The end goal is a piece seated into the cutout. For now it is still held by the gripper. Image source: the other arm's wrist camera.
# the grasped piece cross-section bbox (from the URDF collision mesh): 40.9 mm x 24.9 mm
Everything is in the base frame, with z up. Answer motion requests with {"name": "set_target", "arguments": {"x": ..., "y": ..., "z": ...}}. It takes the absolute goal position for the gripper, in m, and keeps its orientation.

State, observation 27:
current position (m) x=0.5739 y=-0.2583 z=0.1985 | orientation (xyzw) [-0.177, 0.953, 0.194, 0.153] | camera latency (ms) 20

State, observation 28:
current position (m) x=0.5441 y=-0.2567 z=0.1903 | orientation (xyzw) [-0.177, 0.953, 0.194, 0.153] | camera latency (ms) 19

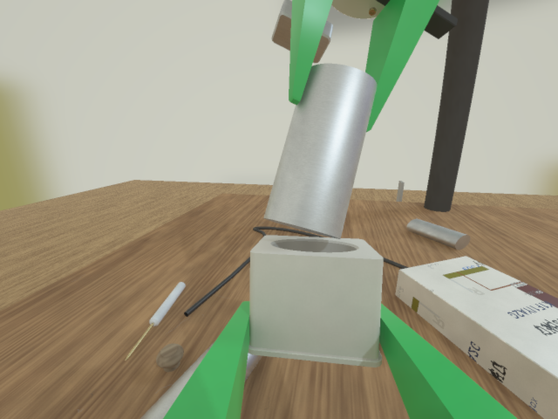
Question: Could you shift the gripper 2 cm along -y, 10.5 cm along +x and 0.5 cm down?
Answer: {"name": "set_target", "arguments": {"x": 0.6491, "y": -0.2767, "z": 0.1853}}
